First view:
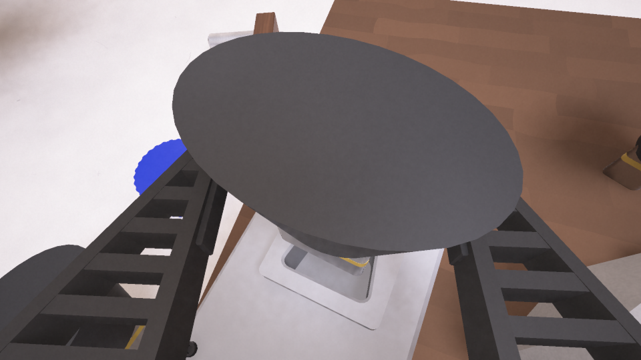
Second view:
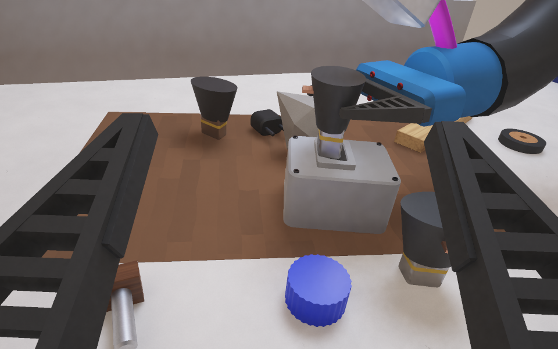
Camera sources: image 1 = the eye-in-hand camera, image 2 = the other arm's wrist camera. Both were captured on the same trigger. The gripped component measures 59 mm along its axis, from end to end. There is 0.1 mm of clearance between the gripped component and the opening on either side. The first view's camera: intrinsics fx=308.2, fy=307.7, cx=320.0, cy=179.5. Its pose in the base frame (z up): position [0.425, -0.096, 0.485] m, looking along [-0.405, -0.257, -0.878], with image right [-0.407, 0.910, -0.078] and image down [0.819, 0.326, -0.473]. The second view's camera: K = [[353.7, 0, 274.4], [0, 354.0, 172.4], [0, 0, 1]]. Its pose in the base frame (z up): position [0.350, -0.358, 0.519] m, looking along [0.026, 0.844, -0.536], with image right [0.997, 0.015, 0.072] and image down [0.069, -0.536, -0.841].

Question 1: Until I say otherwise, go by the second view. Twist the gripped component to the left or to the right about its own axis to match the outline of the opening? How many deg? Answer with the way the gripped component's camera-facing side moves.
2° right

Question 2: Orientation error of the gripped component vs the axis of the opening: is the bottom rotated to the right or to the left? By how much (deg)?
2° right

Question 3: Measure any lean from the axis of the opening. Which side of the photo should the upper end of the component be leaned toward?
The right.

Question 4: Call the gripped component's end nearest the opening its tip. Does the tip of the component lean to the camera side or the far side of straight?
It leans to the camera side, by 3°.

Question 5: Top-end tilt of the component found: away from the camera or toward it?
The top end is tilted 3° away from the camera.

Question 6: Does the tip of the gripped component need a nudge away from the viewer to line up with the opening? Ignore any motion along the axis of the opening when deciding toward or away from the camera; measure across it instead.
Yes

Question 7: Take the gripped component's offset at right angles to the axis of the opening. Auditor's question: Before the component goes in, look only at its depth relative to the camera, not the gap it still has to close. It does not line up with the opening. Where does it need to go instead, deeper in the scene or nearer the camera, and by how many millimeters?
Deeper in the scene, 5 mm
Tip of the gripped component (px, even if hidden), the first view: (329, 235)
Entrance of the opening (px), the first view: (333, 256)
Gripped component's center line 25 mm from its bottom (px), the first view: (330, 204)
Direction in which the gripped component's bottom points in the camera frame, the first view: [0.02, 0.47, 0.88]
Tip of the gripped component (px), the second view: (327, 150)
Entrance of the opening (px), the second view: (334, 150)
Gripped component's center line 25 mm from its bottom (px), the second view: (331, 120)
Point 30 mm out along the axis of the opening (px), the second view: (340, 115)
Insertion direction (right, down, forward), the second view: [-0.07, 0.84, 0.54]
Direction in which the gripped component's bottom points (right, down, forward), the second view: [-0.05, 0.87, 0.49]
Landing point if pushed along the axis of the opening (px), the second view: (327, 152)
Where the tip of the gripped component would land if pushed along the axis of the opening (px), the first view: (330, 236)

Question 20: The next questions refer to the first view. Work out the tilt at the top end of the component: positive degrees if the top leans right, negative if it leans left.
+3°

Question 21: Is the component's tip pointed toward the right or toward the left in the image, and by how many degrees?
Toward the left, 3°

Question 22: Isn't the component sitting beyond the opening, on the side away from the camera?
Yes

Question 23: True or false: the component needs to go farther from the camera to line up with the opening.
False
